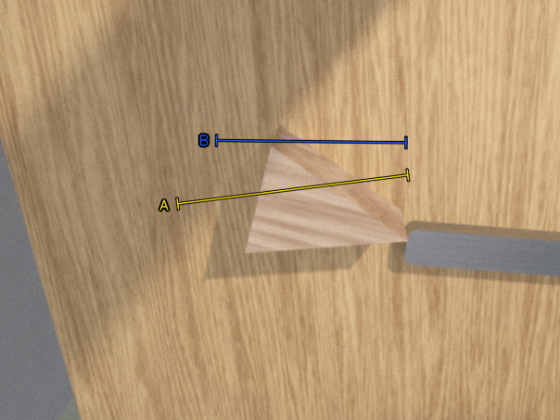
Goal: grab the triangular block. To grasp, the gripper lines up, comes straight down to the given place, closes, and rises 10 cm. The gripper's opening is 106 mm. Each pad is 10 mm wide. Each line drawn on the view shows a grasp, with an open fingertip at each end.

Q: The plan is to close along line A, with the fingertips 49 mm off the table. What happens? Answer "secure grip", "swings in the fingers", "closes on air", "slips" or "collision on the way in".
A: closes on air
